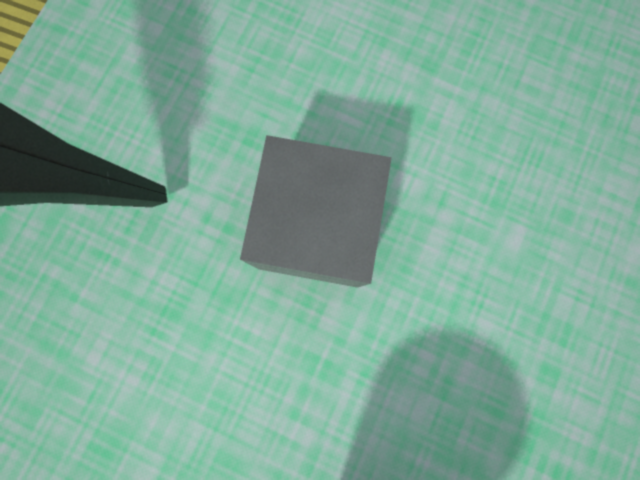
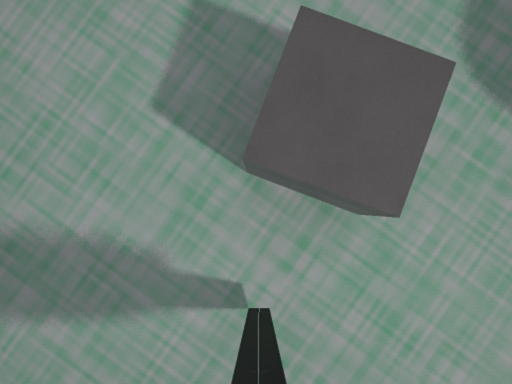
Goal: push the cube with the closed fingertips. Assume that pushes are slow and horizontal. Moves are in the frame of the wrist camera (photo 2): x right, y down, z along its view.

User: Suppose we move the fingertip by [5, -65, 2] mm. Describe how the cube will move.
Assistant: It slides, and turns clockwise by about 20° (seen from above).

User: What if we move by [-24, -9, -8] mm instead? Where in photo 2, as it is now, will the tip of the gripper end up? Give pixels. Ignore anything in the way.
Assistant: [196, 298]

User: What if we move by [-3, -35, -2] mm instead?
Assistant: [252, 229]

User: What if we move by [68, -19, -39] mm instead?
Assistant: [485, 293]

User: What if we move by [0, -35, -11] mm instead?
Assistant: [259, 232]
